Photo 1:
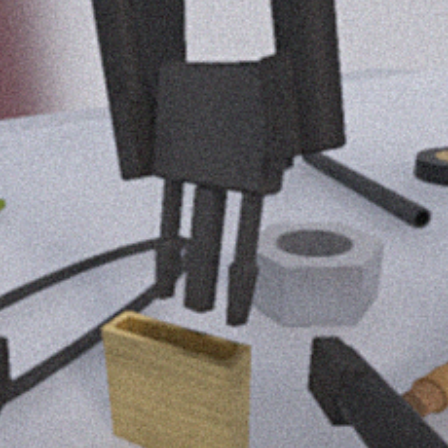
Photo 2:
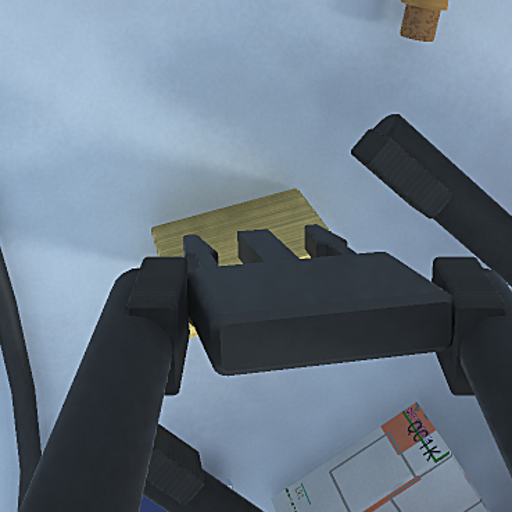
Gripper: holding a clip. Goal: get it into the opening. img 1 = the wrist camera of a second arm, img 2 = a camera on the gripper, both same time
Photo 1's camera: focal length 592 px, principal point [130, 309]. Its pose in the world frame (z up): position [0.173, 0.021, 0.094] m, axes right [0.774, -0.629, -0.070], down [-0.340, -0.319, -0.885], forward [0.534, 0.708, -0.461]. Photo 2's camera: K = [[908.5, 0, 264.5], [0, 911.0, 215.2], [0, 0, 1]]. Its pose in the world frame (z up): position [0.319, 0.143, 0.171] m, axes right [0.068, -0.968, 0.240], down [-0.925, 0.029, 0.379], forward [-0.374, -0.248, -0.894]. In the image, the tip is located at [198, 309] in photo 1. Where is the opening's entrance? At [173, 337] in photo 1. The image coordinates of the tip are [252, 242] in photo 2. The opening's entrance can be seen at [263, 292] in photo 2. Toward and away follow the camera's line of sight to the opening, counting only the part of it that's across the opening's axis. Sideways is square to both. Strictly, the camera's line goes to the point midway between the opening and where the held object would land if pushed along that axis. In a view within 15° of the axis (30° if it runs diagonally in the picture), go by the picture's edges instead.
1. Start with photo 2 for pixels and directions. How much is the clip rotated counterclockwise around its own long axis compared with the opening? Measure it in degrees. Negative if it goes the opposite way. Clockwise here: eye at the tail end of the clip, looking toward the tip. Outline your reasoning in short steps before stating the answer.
Across its tip, its midline runs from [183, 248] to [319, 237]
Matched to the opening, that would run from [185, 261] to [317, 224]
So it's rolled about 11° clockwise
So: -11
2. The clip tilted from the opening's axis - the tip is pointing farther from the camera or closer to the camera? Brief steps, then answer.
Tip at [252, 242]
50 mm back along its center line: [335, 331]
If it were straight, that would be at [343, 405]
The difference has a component of 62.6 px closer to the camera
At about 6.58 px/mm, that's 62.6 / 6.58 = 9.5 mm
Its tail end leans asin(9.5 / 50) = 11° that way, so its tip points farther from the camera
So: Farther
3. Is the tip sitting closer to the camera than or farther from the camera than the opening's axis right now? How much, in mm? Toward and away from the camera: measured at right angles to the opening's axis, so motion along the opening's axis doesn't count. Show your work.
Photo 2: tip at [252, 242], opening at [263, 292]
Photo 1: tip at [198, 309], opening at [173, 337]
Let g be the gap along the axis, d the offset away from photo 2's camera, and s the offset to the right in photo 2
s ≈ 2.5 mm
In photo 2 it looks -8.6 mm out along the axis: 0.51 g + 0.86 d - 0.01 s = -8.6
In photo 1 it looks 5.9 mm out along the axis: 0.86 g - 0.48 d - 0.17 s = 5.9
Solving: g = 1.3 mm, d = -10.8 mm
So: 10.8 mm closer
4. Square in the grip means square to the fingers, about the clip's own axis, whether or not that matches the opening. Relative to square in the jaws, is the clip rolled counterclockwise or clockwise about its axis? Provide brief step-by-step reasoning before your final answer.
Across its tip, its midline runs from [183, 248] to [319, 237]
Square in the fingers, that would run from [183, 246] to [319, 239]
So it's rolled about 2° counterclockwise
So: Counterclockwise
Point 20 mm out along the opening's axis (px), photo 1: [169, 249]
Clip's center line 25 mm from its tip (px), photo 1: [210, 197]
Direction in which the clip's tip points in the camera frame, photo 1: [-0.06, 0.94, 0.32]
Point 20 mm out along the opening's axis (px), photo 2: [293, 349]
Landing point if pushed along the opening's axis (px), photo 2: [250, 239]
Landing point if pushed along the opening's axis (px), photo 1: [198, 315]
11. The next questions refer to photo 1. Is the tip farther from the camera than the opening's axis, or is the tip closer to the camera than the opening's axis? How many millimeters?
9.5 mm farther
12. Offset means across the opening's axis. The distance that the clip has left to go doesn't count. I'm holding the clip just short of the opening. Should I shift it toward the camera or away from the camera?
I should shift it toward the camera.
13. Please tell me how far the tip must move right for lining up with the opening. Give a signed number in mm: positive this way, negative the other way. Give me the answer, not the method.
-5.6
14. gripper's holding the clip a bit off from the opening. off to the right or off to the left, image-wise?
to the right
